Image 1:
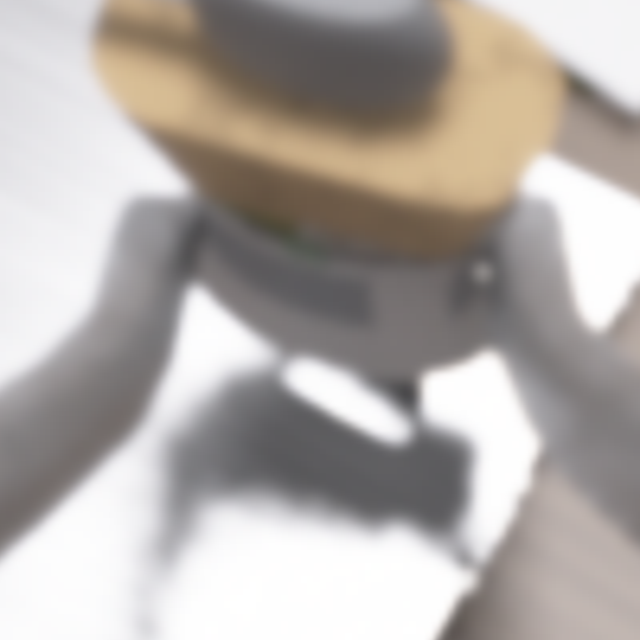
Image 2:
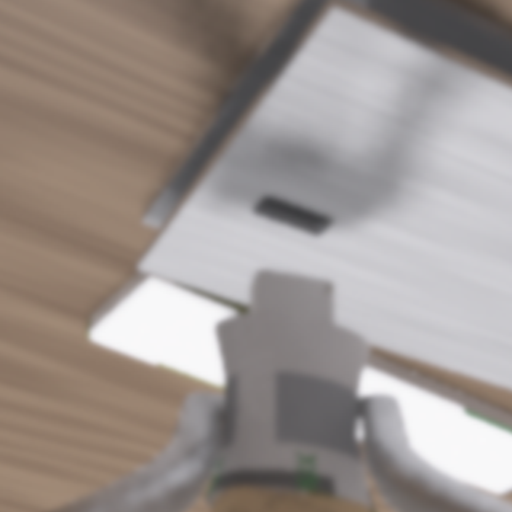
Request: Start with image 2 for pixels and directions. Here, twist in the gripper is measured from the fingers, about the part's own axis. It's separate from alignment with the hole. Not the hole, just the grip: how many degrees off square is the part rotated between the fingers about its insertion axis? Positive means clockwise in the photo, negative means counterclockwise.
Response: 17°
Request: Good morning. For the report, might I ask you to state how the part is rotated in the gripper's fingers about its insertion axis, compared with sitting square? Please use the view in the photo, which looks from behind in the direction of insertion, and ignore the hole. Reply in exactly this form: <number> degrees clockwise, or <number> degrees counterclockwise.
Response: 17 degrees clockwise
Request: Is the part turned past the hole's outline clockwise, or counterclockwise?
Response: counterclockwise
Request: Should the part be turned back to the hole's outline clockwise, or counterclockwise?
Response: clockwise
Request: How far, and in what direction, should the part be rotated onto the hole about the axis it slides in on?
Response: 13 degrees clockwise
